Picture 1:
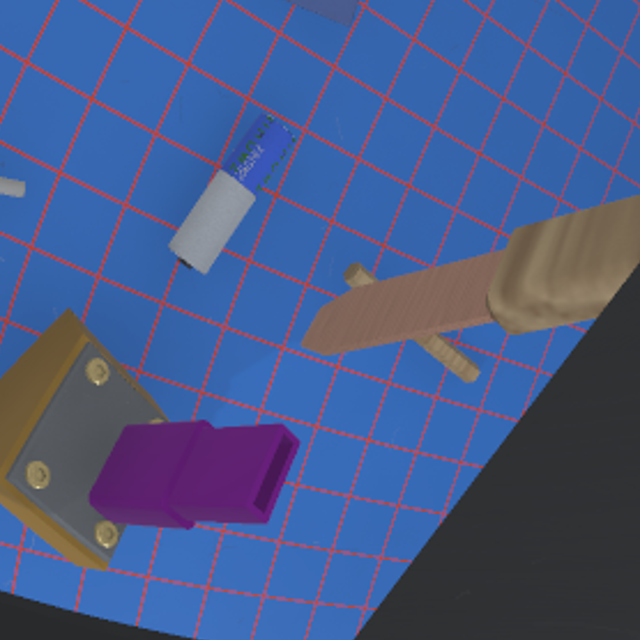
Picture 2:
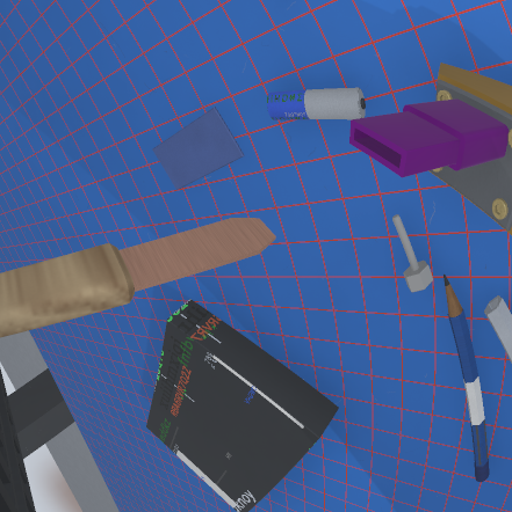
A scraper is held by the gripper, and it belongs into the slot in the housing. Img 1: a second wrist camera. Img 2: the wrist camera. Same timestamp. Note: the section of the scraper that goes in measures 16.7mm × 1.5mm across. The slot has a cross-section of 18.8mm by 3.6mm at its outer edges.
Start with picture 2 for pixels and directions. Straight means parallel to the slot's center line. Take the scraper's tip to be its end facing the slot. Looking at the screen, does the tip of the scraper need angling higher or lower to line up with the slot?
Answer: Lower

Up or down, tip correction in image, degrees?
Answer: Down 2°

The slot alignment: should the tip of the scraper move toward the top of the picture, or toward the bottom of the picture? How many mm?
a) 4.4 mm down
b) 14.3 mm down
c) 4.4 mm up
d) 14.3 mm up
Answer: d

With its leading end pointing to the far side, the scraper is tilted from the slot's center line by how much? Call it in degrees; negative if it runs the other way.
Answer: -2

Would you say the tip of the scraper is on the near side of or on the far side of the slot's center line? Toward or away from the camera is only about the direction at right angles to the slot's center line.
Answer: far side

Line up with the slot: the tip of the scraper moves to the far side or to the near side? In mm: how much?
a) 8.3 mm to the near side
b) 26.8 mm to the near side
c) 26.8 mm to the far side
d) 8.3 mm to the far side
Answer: b

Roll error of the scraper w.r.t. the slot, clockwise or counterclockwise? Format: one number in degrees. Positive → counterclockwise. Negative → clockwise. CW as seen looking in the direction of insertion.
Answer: -2
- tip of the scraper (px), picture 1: (311, 327)
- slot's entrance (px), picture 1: (273, 473)
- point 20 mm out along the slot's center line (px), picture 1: (339, 470)
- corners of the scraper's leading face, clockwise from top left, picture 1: (320, 307), (322, 310), (302, 347), (299, 344)
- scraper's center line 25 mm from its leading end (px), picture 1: (408, 305)
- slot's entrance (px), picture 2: (376, 146)
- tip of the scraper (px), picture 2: (267, 228)
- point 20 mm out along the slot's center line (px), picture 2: (326, 157)
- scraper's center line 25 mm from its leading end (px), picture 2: (194, 250)
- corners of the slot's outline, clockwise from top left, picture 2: (354, 127), (401, 155), (399, 168), (353, 139)
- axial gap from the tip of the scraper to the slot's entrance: 28.1 mm
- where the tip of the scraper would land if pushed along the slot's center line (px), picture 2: (334, 209)
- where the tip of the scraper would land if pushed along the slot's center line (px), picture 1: (220, 341)
